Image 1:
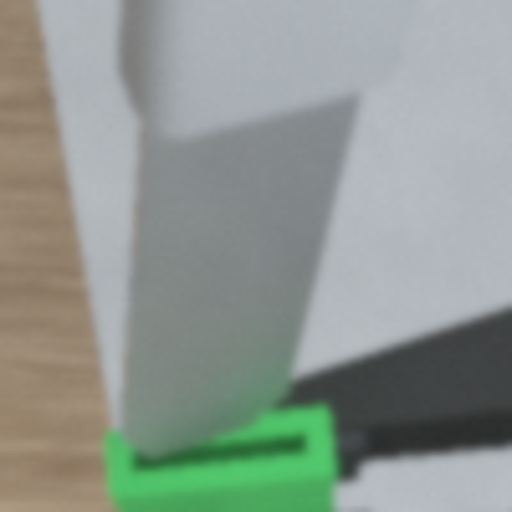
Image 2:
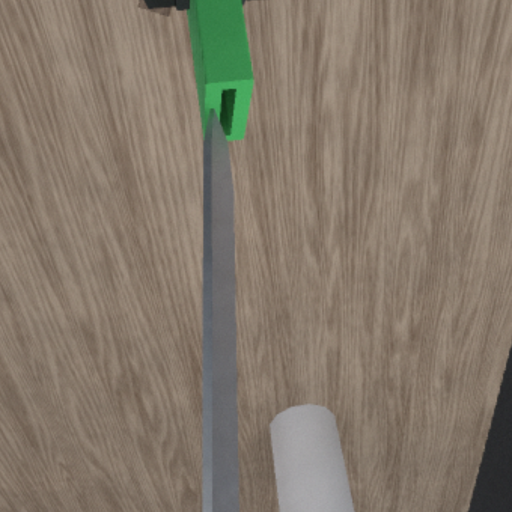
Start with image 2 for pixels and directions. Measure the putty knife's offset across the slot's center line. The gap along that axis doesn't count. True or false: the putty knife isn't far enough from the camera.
False
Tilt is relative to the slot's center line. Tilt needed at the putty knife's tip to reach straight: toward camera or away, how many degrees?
Toward, 8.3°
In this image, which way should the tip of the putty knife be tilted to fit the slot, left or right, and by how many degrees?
Left, 6.4 degrees
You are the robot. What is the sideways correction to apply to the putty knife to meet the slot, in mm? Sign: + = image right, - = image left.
+1.5 mm
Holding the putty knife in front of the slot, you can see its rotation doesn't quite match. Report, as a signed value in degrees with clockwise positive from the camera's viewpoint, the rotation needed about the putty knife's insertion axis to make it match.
+13.5 degrees
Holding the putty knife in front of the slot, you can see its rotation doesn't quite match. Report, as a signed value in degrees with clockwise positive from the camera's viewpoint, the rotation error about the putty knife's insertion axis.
-13.5 degrees
